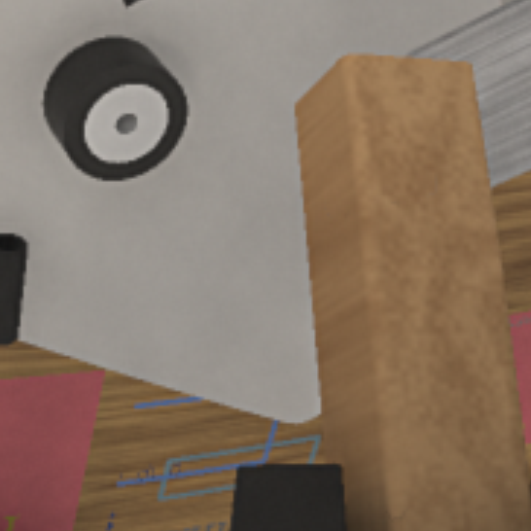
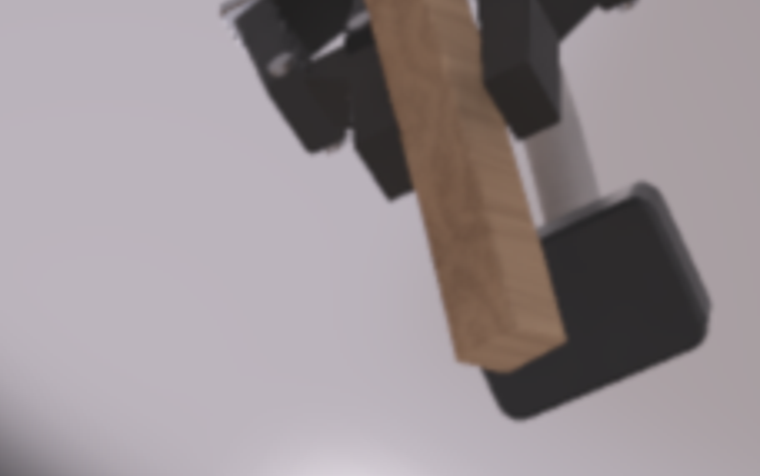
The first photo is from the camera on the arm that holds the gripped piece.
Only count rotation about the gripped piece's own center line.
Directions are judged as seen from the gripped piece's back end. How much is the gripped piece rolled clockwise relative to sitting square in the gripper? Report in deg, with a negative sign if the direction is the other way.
+20
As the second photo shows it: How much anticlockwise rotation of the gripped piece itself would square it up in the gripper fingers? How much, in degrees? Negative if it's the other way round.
-20
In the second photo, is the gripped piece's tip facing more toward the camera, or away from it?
Toward
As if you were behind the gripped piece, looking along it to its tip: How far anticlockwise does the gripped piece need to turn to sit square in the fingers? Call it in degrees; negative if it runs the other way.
+20
